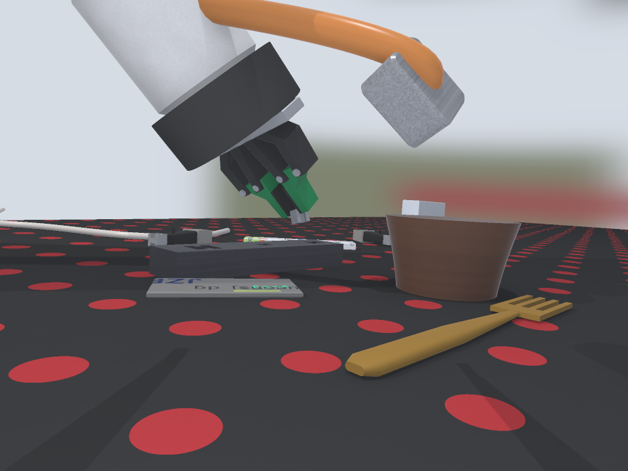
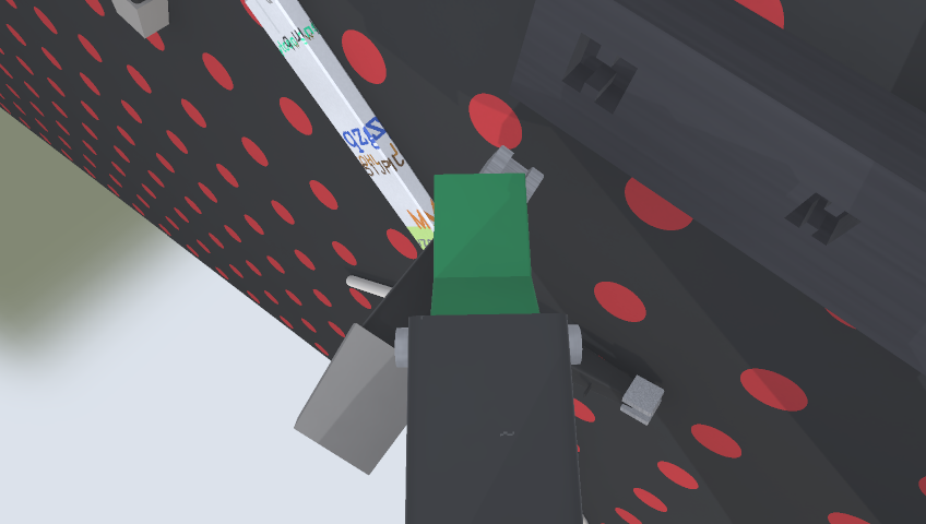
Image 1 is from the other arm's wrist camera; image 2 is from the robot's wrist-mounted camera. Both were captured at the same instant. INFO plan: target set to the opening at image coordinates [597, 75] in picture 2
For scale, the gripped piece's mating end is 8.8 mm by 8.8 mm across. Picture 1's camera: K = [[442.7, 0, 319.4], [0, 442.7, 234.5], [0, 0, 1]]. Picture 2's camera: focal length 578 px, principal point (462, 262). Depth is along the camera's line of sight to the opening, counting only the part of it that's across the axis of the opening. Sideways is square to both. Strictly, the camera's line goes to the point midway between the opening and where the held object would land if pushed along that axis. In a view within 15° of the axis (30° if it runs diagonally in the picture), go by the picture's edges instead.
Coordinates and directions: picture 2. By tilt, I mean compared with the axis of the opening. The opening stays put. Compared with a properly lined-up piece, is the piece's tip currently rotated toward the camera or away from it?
The tip is rotated 13° toward the camera.
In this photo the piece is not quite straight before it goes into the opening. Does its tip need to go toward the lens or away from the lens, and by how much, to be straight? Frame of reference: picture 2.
Away from the lens, 13°
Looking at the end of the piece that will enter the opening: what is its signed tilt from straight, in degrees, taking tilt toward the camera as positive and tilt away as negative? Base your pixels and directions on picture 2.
13°
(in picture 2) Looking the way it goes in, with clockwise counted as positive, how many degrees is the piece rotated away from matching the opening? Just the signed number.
+16
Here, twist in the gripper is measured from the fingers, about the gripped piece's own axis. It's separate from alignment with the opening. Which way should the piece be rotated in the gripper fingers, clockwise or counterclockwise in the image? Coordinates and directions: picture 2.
Counterclockwise
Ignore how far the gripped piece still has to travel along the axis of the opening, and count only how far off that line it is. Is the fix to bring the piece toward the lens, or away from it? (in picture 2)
Toward the lens, 17 mm.
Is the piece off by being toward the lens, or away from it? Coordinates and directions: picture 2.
Away from the lens, 17 mm.
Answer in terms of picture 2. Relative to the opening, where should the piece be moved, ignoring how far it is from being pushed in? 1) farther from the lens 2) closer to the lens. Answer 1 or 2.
2
